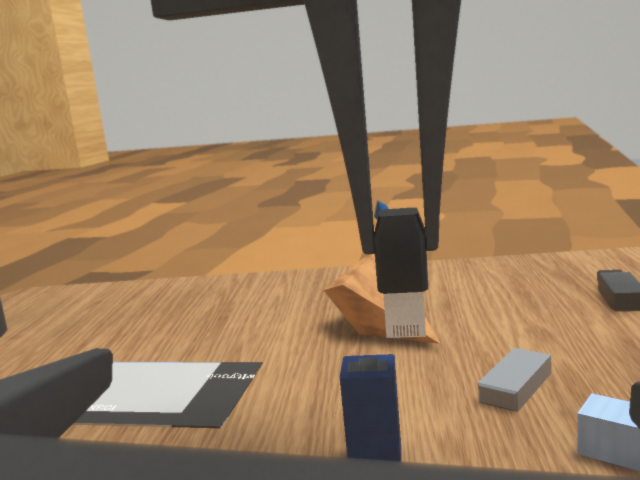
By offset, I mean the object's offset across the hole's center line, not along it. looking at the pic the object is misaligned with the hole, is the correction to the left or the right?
to the left
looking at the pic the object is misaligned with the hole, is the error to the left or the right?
to the right
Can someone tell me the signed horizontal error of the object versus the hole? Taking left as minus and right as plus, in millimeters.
+12 mm
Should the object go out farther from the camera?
Yes
